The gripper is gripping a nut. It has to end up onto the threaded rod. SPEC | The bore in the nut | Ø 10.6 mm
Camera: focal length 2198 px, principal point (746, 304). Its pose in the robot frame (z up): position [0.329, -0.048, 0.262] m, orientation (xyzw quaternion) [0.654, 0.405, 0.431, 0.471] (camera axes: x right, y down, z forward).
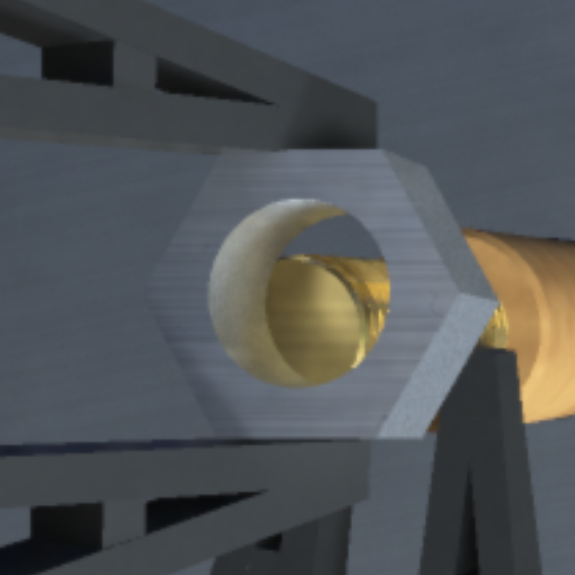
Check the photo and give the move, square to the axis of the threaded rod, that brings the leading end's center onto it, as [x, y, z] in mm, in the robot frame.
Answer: [-0.4, -5.3, 0.7]

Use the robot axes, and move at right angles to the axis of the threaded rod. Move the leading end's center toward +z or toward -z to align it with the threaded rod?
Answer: +z

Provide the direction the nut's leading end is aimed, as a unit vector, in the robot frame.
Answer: [0.99, -0.13, -0.09]

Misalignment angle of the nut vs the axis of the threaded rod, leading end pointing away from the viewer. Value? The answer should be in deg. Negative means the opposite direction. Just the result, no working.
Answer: +1

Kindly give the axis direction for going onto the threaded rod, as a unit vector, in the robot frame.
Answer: [0.98, -0.10, -0.14]

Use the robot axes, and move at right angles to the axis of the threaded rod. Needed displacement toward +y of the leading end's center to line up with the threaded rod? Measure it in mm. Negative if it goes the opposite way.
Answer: -5.3

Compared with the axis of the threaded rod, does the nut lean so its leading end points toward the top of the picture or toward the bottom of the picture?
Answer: Down

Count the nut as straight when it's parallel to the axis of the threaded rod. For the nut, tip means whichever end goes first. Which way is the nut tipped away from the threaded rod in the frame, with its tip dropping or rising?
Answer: dropping

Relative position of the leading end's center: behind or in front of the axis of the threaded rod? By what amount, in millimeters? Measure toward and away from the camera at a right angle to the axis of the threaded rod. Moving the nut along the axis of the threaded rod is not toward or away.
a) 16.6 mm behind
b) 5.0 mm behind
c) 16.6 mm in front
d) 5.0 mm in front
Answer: d

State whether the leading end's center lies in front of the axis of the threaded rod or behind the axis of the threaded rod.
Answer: In front

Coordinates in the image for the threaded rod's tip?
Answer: (289, 333)

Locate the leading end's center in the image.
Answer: (350, 302)

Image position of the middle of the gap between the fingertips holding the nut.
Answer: (345, 299)

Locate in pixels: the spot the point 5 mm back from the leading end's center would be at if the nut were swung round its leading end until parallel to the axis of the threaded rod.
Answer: (319, 302)

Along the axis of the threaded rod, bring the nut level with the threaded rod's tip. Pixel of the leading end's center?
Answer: (368, 303)

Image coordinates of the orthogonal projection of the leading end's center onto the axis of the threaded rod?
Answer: (270, 334)
